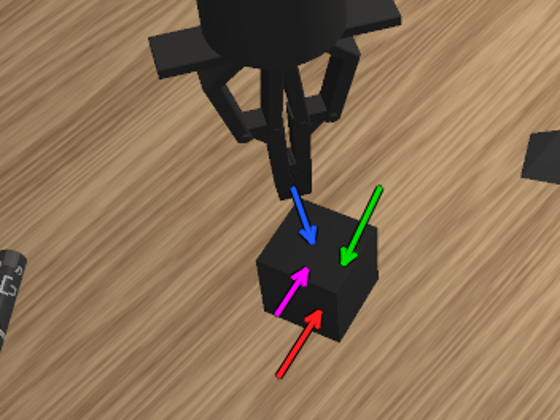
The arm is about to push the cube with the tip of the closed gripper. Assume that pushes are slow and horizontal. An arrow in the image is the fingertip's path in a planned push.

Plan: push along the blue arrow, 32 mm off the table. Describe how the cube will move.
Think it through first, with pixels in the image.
The push goes from [293, 188] to [312, 241].
In the image, it goes mostly down.
The center of mass is at [319, 270]. Projected to the push's height, it's at [318, 259].
The push's line passes through the center of mass.
Pushing down, through the center of mass, slides it with almost no turn.
Answer: It slides along with almost no turn.
